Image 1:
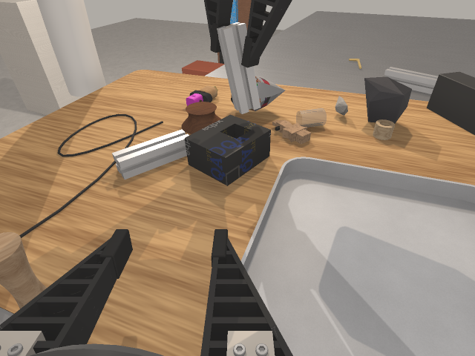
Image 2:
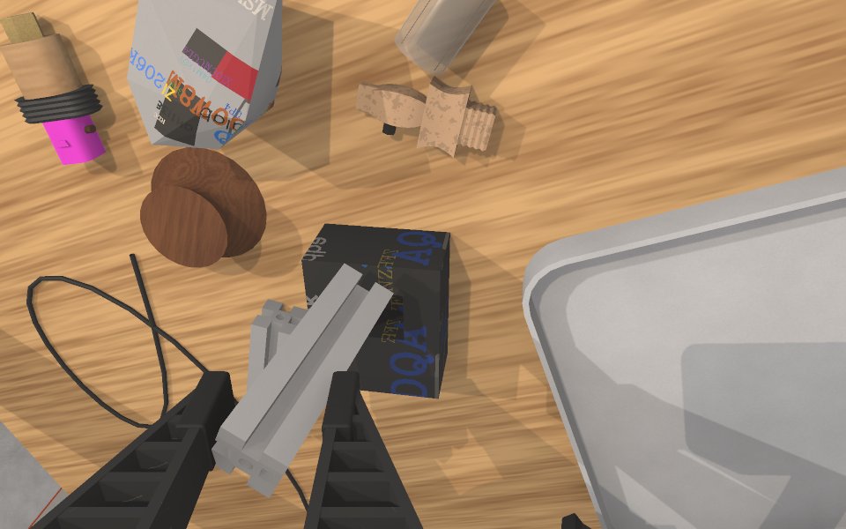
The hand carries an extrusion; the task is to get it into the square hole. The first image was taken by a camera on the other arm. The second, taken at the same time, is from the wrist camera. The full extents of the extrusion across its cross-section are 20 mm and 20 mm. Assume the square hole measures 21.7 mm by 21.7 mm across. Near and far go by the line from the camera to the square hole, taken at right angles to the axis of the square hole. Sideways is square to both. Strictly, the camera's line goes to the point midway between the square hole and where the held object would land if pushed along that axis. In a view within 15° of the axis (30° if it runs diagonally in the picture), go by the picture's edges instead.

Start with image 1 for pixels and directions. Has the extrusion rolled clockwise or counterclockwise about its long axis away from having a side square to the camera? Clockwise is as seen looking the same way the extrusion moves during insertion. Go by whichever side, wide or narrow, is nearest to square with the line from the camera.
Counterclockwise

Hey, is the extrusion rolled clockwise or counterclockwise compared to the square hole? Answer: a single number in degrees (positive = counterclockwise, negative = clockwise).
-27.0

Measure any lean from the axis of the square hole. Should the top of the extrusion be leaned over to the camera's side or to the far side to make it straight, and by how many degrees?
To the camera's side, 2.9 degrees.

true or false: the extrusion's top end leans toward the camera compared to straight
false

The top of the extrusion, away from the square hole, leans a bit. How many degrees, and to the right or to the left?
10.5° to the left

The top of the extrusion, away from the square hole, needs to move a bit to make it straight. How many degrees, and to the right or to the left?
10.5° to the right

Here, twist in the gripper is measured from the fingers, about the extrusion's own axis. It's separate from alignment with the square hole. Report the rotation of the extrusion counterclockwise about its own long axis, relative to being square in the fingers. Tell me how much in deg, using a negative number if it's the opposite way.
-25.4

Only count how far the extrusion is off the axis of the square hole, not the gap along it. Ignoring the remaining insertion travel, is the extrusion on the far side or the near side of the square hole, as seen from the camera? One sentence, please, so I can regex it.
It is on the far side.

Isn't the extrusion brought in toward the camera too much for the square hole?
No

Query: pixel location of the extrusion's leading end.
[247, 108]

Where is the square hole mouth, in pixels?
[235, 130]

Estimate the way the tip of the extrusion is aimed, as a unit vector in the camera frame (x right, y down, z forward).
[0.20, 0.81, 0.56]

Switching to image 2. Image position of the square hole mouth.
[376, 316]

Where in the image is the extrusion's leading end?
[359, 295]

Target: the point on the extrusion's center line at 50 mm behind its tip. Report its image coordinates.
[290, 397]

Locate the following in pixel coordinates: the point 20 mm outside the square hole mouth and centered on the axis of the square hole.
[364, 347]

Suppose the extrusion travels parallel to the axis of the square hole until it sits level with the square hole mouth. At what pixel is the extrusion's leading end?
[369, 272]

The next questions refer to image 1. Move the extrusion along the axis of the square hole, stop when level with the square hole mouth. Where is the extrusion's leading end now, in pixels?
[247, 122]
